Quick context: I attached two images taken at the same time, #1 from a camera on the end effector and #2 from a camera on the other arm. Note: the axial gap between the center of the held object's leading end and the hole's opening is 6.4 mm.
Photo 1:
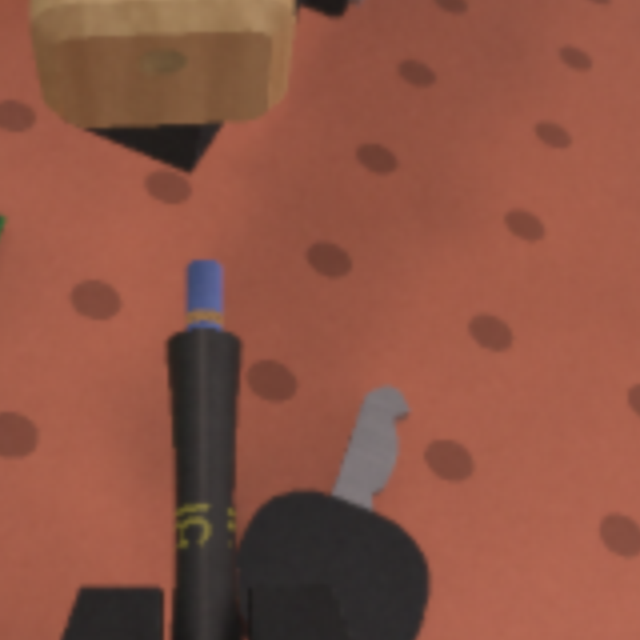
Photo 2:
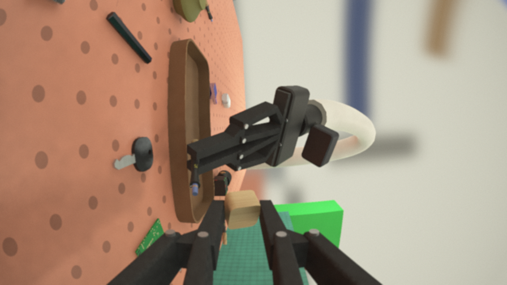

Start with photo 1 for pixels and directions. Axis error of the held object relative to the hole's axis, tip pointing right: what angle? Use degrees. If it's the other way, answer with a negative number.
3
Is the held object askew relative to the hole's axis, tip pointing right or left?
Right
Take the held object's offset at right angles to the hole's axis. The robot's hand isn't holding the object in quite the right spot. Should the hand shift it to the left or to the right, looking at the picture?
It should shift it to the left.
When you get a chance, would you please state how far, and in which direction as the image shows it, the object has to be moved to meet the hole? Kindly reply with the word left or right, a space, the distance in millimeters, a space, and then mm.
left 3.2 mm
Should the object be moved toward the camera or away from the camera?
toward the camera
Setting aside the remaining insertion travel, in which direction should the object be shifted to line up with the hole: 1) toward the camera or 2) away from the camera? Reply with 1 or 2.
1
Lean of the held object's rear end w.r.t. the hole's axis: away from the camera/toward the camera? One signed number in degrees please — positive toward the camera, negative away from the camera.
6
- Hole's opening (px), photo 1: (161, 62)
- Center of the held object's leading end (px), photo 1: (204, 267)
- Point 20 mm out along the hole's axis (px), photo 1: (169, 274)
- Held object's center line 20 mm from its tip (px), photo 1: (204, 442)
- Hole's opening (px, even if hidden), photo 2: (242, 199)
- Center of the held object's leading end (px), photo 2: (195, 194)
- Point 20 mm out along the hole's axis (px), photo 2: (234, 181)
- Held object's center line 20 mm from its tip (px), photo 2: (194, 176)
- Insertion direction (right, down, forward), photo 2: [0.33, 0.53, -0.78]
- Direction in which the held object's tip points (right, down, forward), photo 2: [0.23, 0.48, -0.85]
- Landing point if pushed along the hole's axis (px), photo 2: (196, 200)
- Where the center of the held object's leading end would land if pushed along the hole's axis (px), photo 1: (201, 212)
